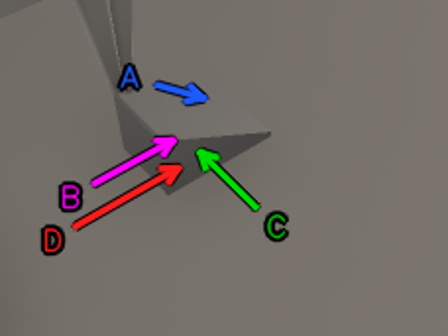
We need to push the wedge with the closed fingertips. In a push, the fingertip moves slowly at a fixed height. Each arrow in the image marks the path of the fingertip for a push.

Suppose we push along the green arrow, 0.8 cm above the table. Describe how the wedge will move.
It slides along with almost no turn.
